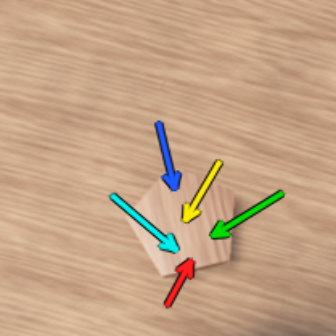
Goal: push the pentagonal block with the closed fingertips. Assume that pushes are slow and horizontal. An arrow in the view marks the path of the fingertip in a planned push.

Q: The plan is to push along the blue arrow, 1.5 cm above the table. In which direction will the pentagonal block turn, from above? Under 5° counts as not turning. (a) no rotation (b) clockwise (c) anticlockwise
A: a
